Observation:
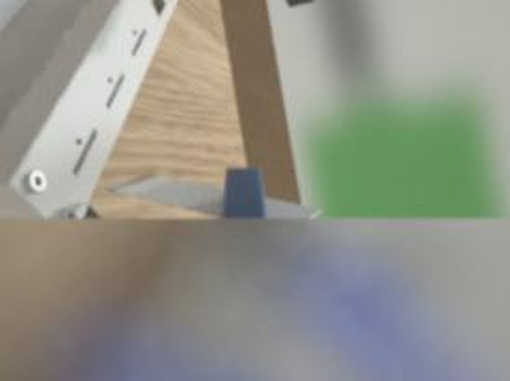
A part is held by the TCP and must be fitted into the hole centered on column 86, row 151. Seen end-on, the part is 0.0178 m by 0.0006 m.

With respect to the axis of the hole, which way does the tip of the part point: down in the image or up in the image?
Up
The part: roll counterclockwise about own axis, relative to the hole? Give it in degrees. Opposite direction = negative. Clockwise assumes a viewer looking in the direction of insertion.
-32.0
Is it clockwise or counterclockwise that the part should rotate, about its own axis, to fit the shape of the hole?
Counterclockwise
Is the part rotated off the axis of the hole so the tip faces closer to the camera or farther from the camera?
Farther
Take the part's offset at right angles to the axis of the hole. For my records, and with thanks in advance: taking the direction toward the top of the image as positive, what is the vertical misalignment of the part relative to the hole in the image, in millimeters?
-11.3 mm
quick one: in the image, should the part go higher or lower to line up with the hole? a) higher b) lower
a
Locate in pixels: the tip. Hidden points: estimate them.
(129, 181)
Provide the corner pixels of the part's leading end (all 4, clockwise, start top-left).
(106, 188), (149, 173), (149, 174), (106, 190)
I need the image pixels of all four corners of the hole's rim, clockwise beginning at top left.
(94, 128), (97, 132), (76, 176), (73, 171)
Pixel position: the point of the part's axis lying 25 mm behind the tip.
(196, 196)
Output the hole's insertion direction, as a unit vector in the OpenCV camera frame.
[-0.93, 0.17, 0.33]
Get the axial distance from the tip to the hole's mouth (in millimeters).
11.9
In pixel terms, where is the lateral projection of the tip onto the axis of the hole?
(119, 143)
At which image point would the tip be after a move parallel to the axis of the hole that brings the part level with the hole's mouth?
(95, 187)
